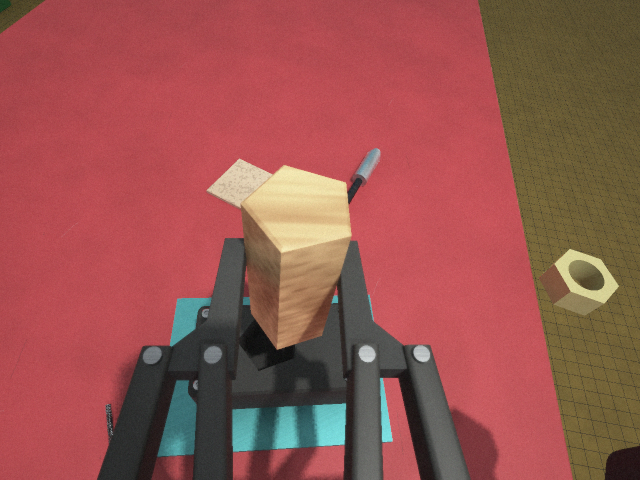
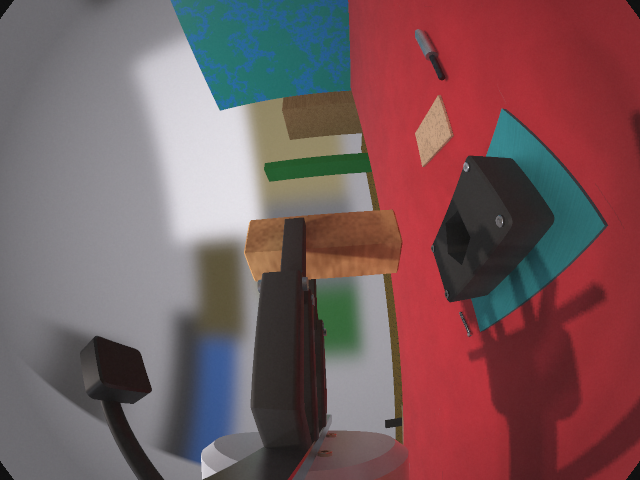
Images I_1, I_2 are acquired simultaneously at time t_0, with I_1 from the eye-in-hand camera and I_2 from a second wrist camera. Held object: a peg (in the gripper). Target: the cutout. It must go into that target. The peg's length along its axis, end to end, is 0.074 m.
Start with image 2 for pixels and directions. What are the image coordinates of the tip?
[394, 240]
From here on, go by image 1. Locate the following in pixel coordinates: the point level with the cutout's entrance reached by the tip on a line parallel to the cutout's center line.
[287, 348]
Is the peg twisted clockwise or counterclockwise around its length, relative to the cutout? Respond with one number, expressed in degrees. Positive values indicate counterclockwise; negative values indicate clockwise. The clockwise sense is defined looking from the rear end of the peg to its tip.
-2
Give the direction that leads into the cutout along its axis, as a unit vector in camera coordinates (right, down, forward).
[-0.09, 0.57, 0.81]
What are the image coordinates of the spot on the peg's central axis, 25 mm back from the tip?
[292, 287]
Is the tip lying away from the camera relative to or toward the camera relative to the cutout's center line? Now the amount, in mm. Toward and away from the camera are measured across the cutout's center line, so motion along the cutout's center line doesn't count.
4.6 mm toward
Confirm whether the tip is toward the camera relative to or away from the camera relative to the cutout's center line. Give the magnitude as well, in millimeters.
4.6 mm toward
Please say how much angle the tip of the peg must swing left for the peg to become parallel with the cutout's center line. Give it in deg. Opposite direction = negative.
-1
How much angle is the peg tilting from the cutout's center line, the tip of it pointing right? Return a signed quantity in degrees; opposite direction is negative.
-1
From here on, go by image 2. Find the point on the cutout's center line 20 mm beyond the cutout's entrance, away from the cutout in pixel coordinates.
[427, 240]
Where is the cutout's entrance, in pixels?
[456, 238]
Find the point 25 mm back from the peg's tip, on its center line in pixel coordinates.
[347, 244]
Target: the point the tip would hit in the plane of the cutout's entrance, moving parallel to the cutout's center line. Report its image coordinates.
[464, 234]
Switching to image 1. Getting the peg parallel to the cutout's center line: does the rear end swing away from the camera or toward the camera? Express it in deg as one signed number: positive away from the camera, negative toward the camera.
0
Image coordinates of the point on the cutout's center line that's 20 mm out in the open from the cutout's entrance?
[268, 325]
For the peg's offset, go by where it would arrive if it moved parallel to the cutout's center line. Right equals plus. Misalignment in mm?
9.8 mm
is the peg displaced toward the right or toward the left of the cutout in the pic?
toward the right
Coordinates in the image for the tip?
[289, 314]
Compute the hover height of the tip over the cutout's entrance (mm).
42.8
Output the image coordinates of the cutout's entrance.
[269, 340]
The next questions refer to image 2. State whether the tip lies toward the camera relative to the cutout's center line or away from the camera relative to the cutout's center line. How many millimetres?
10.7 mm toward
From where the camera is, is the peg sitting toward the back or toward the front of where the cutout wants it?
front
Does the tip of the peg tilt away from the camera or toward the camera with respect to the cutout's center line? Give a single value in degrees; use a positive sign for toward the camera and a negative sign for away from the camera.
-1
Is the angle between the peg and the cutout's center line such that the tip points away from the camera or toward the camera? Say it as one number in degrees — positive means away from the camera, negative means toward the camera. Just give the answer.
1
